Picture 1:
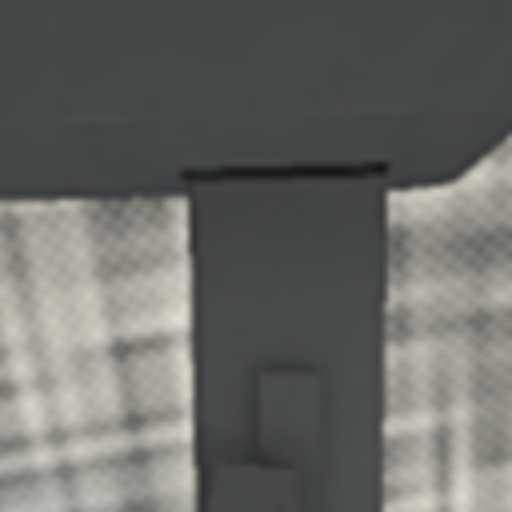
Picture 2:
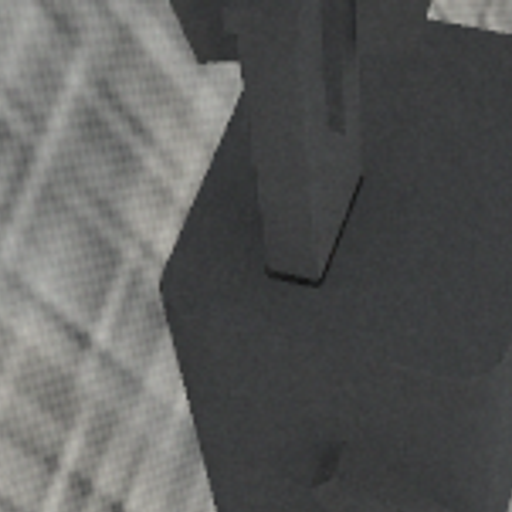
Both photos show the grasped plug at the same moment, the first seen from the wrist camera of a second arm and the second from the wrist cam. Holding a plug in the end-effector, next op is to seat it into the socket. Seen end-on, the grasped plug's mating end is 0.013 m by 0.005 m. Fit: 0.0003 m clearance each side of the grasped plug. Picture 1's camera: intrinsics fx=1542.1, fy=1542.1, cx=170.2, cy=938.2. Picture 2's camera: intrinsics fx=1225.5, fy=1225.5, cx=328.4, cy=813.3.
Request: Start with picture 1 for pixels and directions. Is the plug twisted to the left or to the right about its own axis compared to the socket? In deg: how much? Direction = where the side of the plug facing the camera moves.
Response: 0°
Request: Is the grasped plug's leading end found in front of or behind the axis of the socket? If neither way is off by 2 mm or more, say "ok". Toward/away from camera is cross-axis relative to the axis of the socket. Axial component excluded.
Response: ok
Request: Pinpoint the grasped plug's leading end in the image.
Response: (286, 180)
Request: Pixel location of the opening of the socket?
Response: (284, 171)
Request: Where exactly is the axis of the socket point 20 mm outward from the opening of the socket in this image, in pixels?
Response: (285, 489)
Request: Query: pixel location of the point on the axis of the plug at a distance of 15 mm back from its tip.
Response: (286, 421)
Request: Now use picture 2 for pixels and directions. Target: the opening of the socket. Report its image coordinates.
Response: (314, 223)
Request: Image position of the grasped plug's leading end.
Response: (315, 220)
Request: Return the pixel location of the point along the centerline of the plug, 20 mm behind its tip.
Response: (298, 13)
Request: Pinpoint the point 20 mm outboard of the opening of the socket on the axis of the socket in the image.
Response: (297, 19)
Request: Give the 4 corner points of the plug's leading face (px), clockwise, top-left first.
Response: (311, 160), (363, 171), (319, 283), (266, 271)
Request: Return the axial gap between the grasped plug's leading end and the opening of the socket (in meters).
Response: 0.001 m
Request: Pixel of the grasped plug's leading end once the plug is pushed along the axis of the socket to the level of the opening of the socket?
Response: (315, 225)
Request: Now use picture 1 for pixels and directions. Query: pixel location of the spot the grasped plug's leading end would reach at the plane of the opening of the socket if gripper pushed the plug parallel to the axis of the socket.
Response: (286, 171)
